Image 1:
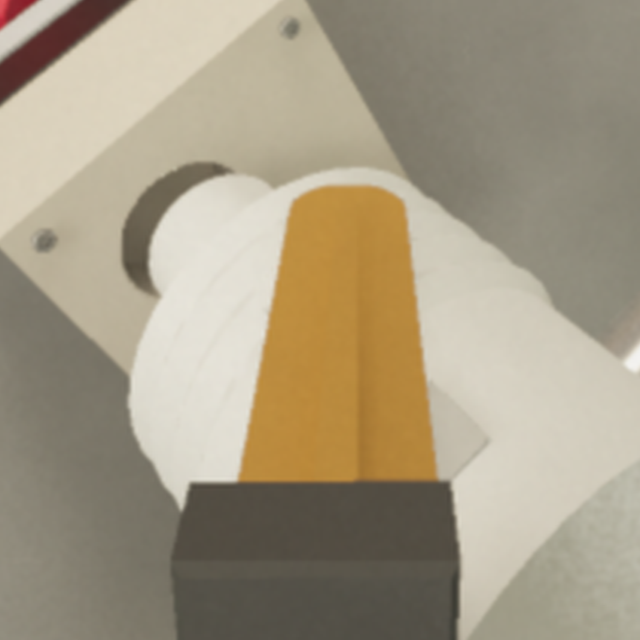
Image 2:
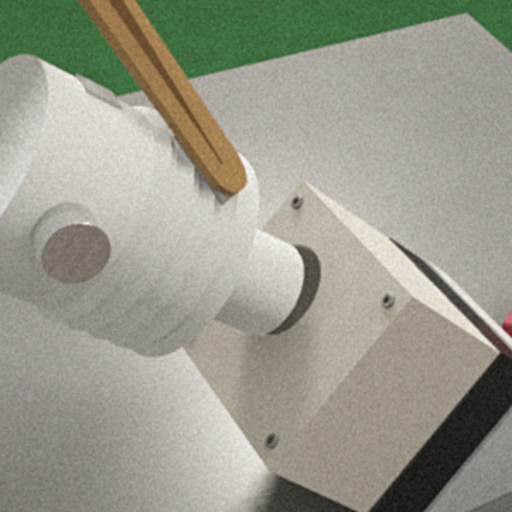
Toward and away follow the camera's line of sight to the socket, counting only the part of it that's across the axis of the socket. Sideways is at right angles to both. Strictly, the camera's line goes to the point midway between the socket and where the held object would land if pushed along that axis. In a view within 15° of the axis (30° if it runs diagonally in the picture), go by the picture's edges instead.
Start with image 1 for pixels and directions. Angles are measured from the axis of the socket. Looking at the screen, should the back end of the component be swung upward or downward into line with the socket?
upward

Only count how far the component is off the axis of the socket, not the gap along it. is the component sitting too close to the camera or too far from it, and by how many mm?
too far from the camera, 2 mm

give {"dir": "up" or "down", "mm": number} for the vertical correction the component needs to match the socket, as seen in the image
{"dir": "down", "mm": 2}

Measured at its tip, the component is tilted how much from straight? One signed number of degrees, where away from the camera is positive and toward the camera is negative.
-6°

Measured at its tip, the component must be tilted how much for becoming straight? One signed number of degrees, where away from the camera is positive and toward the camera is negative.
+6°

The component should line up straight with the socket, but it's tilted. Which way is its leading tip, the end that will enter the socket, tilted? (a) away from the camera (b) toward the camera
b
